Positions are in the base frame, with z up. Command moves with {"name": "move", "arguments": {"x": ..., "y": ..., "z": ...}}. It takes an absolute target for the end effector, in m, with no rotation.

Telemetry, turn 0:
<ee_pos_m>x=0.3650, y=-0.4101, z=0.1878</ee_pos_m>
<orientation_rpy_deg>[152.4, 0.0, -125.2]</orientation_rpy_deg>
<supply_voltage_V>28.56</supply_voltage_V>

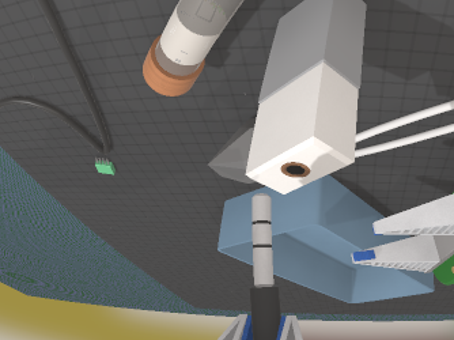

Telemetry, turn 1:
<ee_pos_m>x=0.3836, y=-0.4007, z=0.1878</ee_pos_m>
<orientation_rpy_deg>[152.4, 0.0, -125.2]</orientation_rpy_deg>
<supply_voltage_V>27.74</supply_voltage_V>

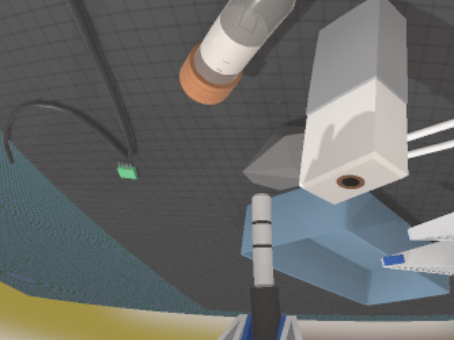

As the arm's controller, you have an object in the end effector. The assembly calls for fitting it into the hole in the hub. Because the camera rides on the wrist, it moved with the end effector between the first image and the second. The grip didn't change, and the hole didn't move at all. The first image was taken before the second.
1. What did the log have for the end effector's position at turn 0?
x=0.3650, y=-0.4101, z=0.1878
